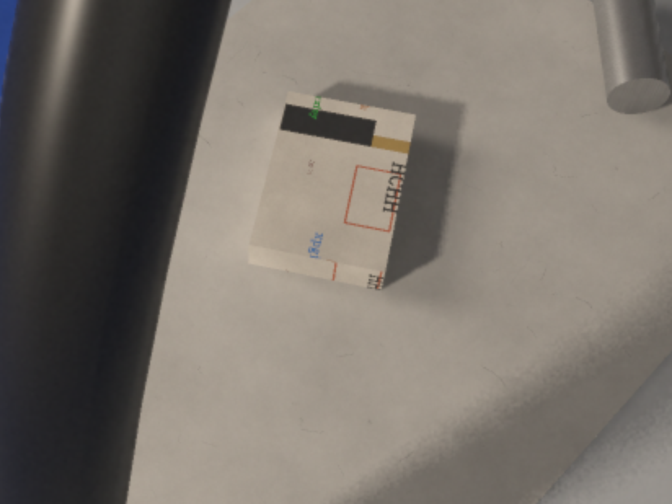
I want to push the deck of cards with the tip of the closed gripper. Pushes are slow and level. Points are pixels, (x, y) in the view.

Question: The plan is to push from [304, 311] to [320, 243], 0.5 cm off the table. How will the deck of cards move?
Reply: It slides along with almost no turn.
